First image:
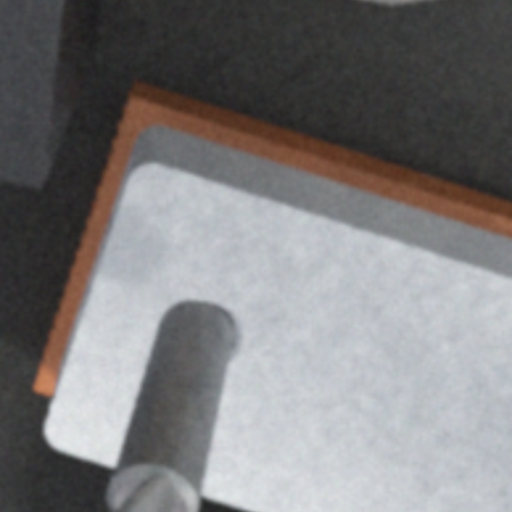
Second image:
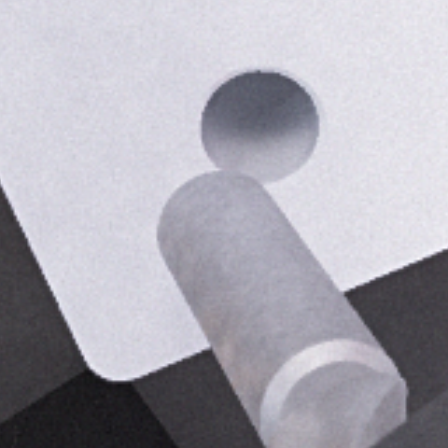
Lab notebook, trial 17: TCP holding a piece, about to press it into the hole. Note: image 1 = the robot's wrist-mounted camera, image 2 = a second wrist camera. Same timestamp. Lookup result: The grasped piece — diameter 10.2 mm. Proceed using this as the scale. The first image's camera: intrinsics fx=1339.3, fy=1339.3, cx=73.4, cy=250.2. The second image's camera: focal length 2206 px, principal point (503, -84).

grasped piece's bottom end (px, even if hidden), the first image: (196, 329)
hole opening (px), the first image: (200, 336)
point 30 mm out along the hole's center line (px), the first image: (200, 430)
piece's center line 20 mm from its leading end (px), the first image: (175, 413)
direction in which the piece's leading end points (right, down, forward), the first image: [0.21, -0.46, 0.86]
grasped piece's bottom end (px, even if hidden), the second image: (215, 224)
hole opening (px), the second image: (260, 130)
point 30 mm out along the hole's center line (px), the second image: (273, 255)
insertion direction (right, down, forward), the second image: [-0.14, -0.22, 0.97]
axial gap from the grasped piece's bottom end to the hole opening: 11.7 mm
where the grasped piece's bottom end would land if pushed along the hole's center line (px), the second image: (213, 178)
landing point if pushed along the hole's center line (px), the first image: (196, 297)
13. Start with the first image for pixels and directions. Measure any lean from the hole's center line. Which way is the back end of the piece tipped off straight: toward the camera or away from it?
The back end is tipped away from the camera.
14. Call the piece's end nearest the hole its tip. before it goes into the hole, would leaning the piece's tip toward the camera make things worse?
yes
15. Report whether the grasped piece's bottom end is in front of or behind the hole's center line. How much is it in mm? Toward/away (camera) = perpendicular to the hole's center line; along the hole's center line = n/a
in front, 5.9 mm
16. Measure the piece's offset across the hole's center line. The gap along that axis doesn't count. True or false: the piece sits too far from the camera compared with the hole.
False
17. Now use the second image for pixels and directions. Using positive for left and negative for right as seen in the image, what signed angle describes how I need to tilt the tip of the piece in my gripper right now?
-11°
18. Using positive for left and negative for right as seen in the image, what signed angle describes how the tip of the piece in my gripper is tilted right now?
11°
